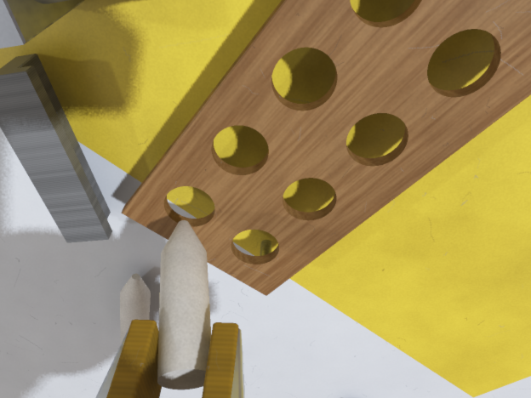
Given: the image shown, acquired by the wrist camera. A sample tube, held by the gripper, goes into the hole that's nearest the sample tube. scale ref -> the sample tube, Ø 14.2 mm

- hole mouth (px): (189, 207)
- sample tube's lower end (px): (183, 223)
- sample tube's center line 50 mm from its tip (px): (185, 373)
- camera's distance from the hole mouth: 15.0 cm
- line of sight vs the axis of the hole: 40 deg
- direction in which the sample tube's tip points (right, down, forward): [-0.10, -0.77, 0.64]
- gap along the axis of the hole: 0.8 cm
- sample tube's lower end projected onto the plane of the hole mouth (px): (187, 208)
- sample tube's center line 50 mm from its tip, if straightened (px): (147, 356)
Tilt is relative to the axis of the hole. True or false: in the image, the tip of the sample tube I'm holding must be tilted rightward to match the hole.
True
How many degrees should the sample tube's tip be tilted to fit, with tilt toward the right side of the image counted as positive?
12°
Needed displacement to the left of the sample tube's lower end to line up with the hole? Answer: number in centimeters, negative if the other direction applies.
0.0
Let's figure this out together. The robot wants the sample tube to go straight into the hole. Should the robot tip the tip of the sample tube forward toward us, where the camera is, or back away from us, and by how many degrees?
Back away from us, 7 degrees.
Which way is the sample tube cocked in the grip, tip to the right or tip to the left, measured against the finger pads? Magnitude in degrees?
left, 9 deg
